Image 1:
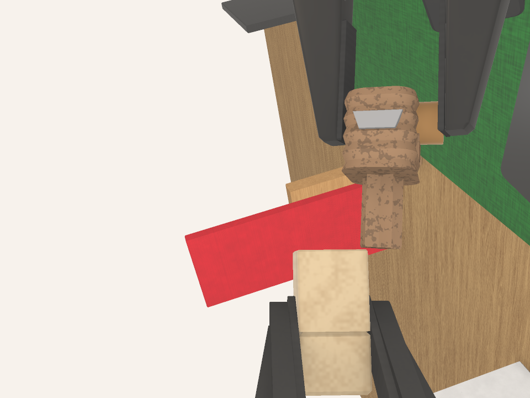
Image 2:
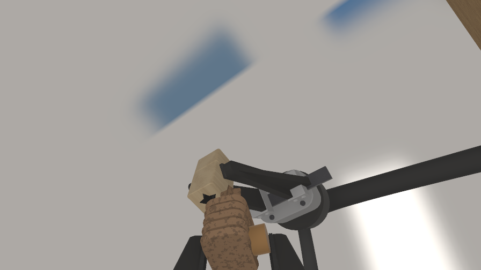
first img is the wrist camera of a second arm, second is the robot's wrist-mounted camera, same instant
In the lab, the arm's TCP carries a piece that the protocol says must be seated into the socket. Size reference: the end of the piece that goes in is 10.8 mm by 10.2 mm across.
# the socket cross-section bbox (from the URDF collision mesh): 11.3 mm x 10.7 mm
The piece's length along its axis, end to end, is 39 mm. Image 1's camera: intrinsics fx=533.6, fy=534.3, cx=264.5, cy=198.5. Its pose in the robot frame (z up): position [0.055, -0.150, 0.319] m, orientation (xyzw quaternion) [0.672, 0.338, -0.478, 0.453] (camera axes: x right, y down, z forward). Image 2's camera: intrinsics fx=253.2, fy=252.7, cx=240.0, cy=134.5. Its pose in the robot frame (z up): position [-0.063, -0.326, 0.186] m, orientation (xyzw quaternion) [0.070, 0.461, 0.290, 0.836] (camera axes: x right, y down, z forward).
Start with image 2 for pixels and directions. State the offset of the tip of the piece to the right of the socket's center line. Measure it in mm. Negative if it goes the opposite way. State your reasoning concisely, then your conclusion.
Leading end at [231, 192], socket at [209, 200]
Gap along the axis ≈ 0.5 mm
Pushed straight in, it lands at [231, 192]
Its miss has a component of 20.6 px to the right
Scale that way ≈ 1.89 px/mm
Offset = 20.6 / 1.89 = 10.9 mm
Answer: 10.9

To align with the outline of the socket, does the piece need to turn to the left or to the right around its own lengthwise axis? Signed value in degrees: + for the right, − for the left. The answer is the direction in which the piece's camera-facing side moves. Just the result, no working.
-19

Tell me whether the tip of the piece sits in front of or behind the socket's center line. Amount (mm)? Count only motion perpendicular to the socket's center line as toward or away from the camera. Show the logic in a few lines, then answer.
Image 2: leading end at [231, 192], socket at [209, 200]
Image 1: leading end at [379, 248], socket at [328, 250]
Let g be the gap along the axis, d the offset away from image 2's camera, and s the offset to the right in image 2
s ≈ 10.9 mm
In image 2 it looks -5.8 mm out along the axis: 0.69 g + 0.72 d - 0.04 s = -5.8
In image 1 it looks 0.5 mm out along the axis: 1.0 g + 0.02 d + 0.01 s = 0.5
Solving: g = 0.6 mm, d = -8.0 mm
Answer: 8.0 mm in front

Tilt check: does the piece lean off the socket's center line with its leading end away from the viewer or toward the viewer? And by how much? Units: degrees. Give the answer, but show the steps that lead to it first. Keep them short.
Leading end at [231, 192]
30 mm back along its center line: [230, 239]
If it were straight, that would be at [227, 241]
The difference has a component of 2.4 px toward the viewer
At about 1.64 px/mm, that's 2.4 / 1.64 = 1.5 mm
Its back end leans asin(1.5 / 30) = 3° that way, so its leading end points away from the viewer
Answer: 3° away

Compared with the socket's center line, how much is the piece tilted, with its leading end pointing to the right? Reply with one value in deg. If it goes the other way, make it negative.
-3

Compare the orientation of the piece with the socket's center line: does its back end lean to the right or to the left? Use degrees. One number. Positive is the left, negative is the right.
-3
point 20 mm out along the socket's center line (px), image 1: [326, 175]
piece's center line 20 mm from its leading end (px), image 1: [382, 172]
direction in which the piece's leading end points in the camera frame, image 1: [-0.06, 0.99, -0.13]
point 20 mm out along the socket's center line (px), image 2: [203, 230]
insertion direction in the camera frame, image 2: [0.03, -0.48, 0.88]
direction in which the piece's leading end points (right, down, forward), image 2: [-0.02, -0.44, 0.90]
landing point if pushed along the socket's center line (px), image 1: [380, 249]
